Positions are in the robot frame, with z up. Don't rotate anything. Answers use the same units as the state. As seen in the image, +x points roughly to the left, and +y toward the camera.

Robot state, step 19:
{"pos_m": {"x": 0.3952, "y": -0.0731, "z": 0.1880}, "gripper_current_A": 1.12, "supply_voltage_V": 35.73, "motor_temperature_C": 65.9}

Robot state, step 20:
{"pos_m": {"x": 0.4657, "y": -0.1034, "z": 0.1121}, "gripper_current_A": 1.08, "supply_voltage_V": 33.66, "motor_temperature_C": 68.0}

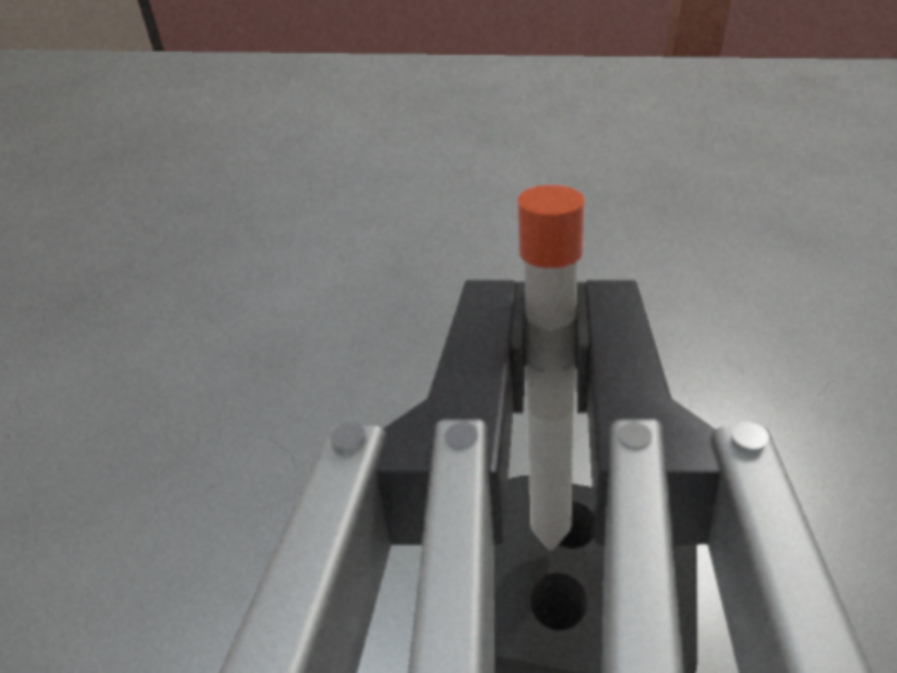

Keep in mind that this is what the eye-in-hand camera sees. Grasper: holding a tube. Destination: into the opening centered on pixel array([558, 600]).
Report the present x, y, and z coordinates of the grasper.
{"x": 0.4657, "y": -0.1034, "z": 0.1121}
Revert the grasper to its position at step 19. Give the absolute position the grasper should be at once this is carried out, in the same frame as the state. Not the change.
{"x": 0.3952, "y": -0.0731, "z": 0.1880}
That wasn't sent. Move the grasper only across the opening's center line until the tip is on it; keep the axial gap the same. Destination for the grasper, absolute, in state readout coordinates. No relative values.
{"x": 0.4633, "y": -0.0921, "z": 0.1121}
